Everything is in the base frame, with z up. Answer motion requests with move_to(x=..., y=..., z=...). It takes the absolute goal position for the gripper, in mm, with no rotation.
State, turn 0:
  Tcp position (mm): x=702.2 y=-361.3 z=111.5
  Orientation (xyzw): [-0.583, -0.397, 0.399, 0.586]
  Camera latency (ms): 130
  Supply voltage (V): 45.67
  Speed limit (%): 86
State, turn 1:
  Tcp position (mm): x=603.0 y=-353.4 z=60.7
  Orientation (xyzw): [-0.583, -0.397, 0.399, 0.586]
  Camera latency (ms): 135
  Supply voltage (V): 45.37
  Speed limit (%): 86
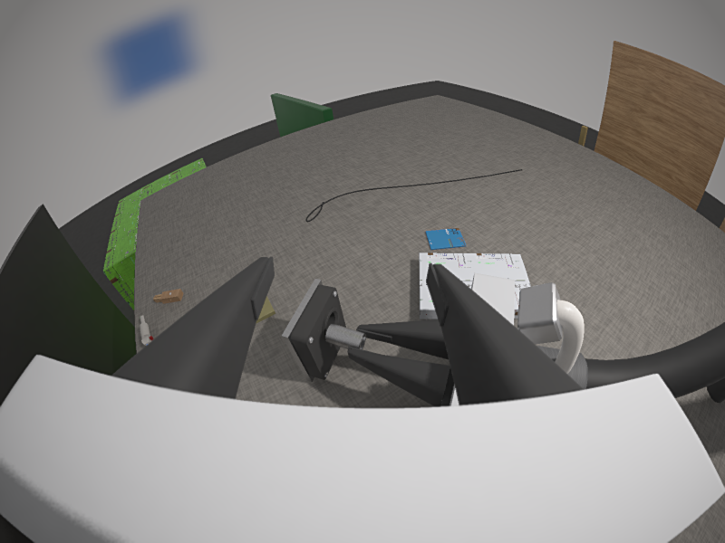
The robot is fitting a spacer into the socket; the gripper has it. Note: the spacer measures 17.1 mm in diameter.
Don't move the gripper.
move_to(x=603.0, y=-353.4, z=60.7)
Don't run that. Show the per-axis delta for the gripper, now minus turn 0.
x=-99.2 y=7.9 z=-50.8
